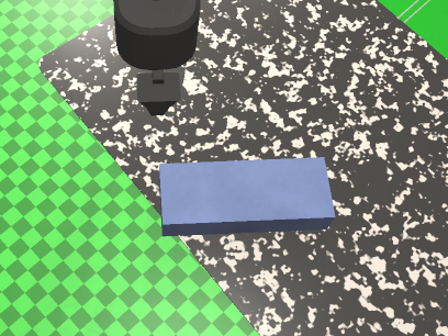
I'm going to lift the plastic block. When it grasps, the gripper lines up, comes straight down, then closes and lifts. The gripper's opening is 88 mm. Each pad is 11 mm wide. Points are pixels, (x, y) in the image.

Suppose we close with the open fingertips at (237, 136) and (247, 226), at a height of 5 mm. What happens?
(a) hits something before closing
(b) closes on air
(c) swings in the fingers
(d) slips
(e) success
a
